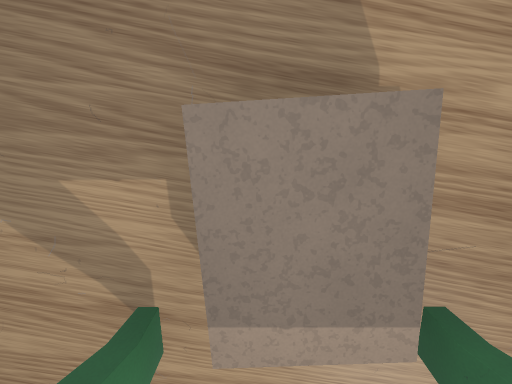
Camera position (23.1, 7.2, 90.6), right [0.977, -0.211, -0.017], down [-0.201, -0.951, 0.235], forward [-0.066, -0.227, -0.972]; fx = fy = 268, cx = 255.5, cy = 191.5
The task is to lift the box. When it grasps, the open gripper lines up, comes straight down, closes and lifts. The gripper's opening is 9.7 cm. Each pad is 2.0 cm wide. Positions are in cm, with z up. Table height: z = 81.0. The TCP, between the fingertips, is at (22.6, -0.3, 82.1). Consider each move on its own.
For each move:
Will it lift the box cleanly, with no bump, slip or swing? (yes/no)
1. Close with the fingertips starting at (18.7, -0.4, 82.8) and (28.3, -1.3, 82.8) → no
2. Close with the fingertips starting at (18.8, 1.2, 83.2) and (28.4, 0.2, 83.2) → yes
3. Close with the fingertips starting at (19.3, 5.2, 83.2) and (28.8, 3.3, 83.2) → yes
